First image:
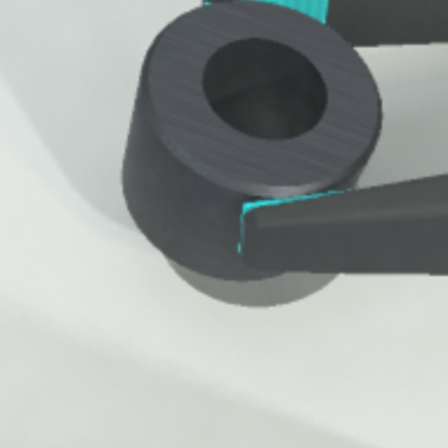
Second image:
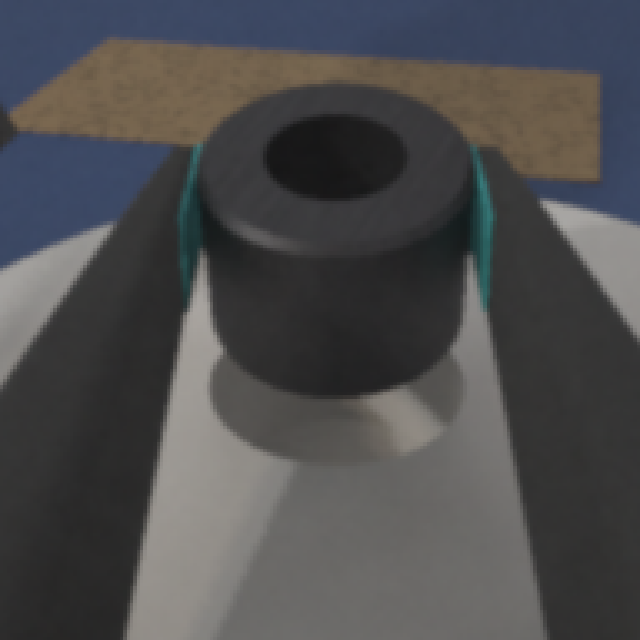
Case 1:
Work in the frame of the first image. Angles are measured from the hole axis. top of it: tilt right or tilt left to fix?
left
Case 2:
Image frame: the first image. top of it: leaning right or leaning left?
right
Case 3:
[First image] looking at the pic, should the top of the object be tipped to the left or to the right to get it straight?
left
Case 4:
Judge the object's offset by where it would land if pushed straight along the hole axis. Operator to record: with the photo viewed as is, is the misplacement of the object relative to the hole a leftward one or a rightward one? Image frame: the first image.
Leftward
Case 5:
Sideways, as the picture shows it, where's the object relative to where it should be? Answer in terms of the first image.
Too far left
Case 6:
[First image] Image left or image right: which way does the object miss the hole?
Image left
